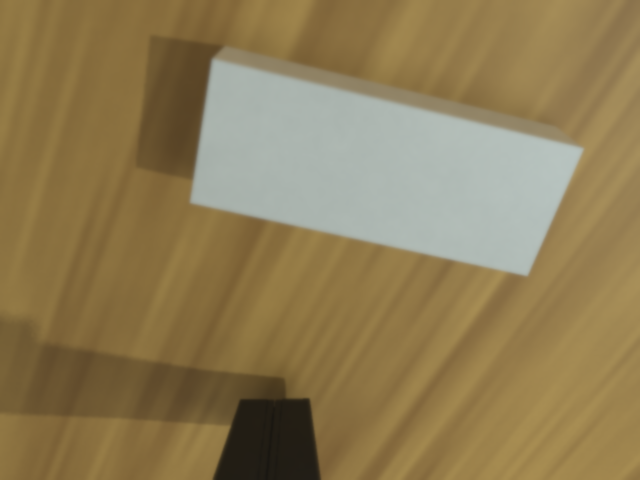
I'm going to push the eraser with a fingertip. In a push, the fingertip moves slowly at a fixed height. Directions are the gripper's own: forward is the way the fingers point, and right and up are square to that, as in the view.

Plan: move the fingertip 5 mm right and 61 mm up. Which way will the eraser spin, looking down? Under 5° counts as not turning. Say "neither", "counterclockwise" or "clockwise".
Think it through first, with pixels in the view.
The push goes from (276, 423) to (289, 85).
In the view, it goes mostly up.
The center of mass is at (379, 163).
The push's line passes left of the center of mass.
Pushing up, left of the center of mass, turns it clockwise.
Answer: clockwise
